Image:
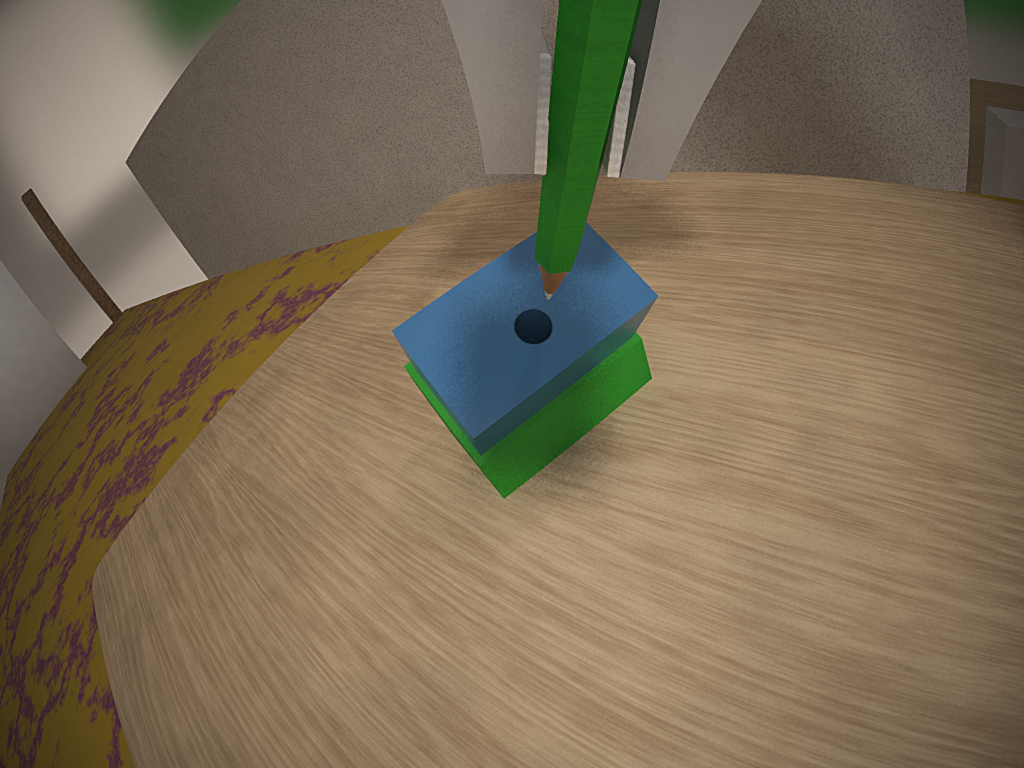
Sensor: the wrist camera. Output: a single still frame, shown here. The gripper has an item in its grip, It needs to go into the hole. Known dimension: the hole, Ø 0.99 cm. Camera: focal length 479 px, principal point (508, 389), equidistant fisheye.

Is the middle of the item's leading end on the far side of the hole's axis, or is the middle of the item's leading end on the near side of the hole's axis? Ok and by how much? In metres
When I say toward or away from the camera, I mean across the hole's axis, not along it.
0.0054 m to the far side
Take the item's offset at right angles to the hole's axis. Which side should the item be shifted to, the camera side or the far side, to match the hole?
The camera side, 5.4 mm.
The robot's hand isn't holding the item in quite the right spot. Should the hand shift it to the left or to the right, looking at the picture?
It should shift it to the left.
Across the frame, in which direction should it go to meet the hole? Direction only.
left
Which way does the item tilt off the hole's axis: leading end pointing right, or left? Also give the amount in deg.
0.4° left
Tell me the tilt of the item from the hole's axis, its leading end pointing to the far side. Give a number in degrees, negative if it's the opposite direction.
2.4
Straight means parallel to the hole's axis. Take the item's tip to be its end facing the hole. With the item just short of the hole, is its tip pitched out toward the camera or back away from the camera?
Back away from the camera
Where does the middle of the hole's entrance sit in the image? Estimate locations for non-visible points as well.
(533, 325)
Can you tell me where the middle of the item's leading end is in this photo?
(548, 297)
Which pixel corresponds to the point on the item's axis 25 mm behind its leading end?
(557, 248)
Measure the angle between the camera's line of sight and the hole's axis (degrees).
23.4
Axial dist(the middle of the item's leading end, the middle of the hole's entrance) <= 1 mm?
No
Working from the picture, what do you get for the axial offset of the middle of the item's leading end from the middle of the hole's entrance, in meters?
0.0061
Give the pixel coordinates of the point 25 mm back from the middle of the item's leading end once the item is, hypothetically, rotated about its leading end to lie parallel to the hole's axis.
(557, 243)
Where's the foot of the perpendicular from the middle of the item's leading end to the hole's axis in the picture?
(534, 315)
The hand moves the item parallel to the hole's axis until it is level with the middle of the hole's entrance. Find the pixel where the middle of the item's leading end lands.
(546, 308)
